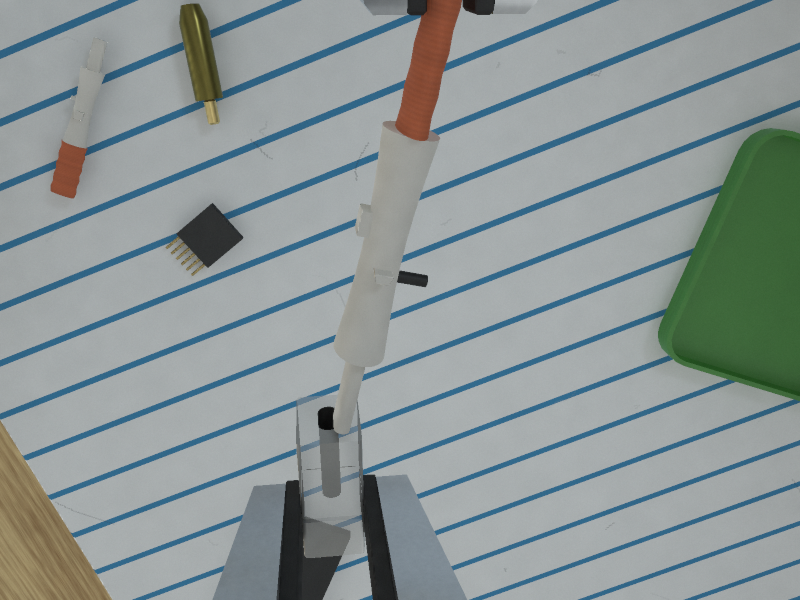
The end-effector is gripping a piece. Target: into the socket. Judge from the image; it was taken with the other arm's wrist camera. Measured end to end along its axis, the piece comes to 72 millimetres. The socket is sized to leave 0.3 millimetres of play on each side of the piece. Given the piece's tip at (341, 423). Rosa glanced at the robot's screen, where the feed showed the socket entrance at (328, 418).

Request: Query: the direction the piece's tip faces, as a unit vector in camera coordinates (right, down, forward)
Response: [-0.23, 0.89, 0.39]
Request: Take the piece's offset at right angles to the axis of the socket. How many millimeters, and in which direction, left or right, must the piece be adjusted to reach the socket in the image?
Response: 2.0 mm, left
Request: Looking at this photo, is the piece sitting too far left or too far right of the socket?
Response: It's sitting too far right.
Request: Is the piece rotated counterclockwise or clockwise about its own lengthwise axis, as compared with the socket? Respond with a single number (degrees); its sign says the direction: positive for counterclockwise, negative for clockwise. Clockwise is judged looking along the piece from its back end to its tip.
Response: 0
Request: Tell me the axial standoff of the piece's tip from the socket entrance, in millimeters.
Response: 0.4 mm
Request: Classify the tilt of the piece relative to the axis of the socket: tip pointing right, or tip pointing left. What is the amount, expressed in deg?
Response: Left, 13°
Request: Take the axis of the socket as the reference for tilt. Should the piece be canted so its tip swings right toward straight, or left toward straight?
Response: Right
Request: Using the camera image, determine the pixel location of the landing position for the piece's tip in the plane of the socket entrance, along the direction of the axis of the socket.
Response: (341, 426)
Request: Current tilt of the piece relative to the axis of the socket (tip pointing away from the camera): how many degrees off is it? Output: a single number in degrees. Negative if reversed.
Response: 0
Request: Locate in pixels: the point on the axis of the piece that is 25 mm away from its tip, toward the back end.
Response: (374, 283)
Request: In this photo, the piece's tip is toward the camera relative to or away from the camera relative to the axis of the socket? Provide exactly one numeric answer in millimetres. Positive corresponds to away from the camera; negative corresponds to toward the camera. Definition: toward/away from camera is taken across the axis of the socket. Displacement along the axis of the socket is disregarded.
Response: -2.5
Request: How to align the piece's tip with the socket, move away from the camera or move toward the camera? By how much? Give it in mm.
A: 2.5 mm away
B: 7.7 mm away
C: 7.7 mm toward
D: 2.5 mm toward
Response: A
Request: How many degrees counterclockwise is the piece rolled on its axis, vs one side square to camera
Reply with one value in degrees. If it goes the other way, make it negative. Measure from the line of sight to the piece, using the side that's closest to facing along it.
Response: 10
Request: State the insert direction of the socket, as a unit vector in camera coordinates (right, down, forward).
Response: [0.00, 0.90, 0.43]
